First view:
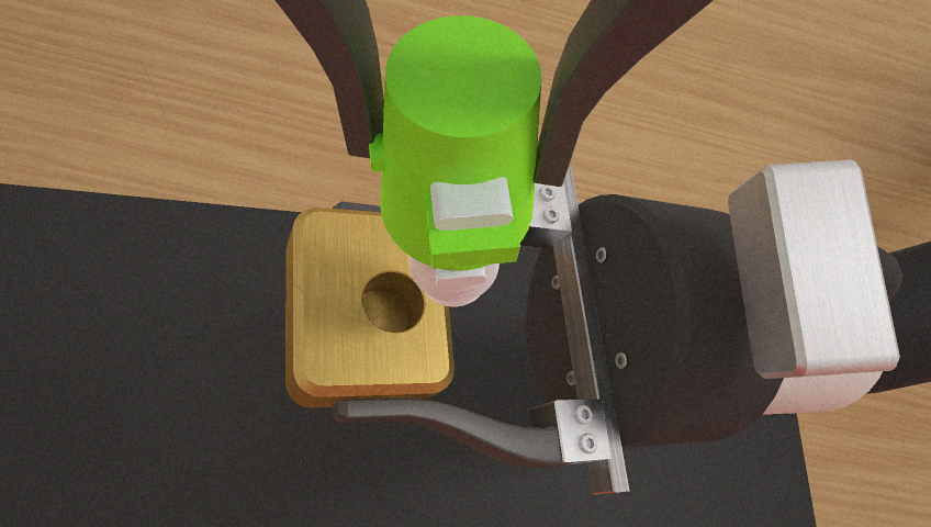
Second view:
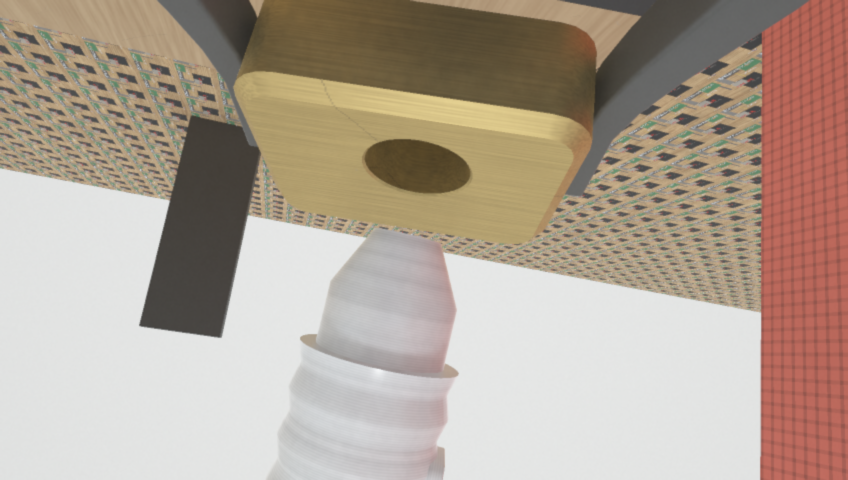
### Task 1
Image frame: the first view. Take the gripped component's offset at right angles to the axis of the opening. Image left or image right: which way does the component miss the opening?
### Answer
Image right

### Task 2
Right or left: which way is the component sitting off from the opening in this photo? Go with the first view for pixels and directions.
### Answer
right

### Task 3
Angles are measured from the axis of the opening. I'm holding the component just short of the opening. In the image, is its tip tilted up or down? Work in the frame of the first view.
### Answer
Down

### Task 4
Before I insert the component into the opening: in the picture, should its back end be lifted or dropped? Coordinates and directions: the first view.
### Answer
Dropped

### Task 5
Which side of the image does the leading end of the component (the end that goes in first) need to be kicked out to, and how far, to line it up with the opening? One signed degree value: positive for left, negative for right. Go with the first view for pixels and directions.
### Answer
19.2°

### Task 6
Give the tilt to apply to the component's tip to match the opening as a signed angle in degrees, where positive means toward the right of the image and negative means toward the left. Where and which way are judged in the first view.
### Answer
-19.2°

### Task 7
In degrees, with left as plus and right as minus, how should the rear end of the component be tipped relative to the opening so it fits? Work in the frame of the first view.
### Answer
-19.2°
